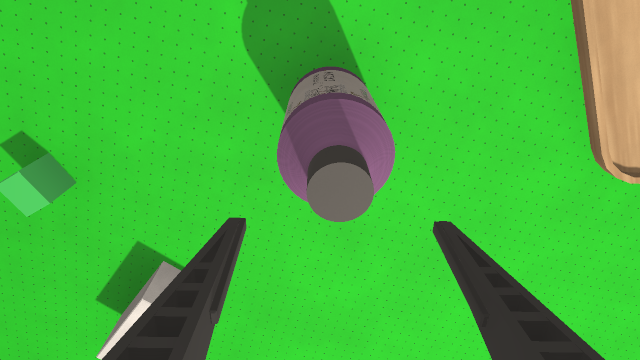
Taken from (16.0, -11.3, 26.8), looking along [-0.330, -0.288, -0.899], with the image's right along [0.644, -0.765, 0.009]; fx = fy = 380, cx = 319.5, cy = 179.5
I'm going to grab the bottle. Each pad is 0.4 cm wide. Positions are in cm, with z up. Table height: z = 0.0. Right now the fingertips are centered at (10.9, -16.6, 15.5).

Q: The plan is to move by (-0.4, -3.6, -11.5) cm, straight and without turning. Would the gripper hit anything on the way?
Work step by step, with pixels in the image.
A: Path of the gripper's tip: (340, 224) to (366, 162)
Height above the table: 15.5 cm to 3.9 cm
After 6.1 cm, a finger hits the bottle at (291, 179).
Answer: Yes

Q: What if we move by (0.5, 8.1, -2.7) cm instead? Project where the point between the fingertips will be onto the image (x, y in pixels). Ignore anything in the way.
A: (172, 47)

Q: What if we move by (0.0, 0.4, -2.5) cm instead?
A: (328, 185)

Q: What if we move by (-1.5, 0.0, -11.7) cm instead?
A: (314, 141)

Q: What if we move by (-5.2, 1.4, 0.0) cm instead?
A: (225, 292)

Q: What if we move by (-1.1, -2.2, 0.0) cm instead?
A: (364, 275)
